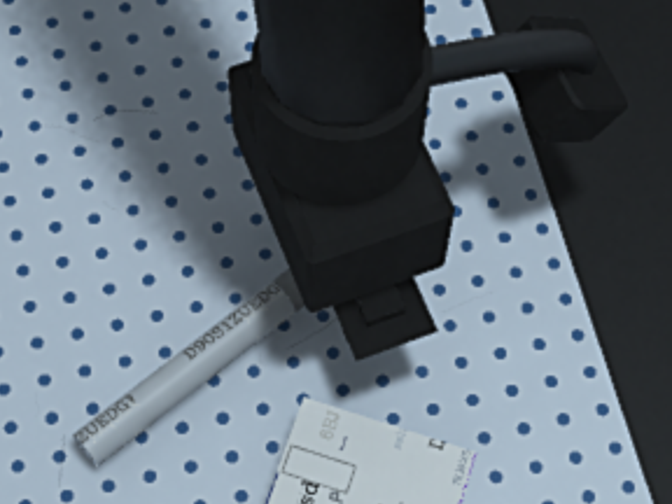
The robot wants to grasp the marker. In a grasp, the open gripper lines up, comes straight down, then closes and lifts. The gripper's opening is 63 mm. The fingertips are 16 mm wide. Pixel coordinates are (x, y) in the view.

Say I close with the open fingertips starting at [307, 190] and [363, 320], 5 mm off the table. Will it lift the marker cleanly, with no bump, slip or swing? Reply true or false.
true
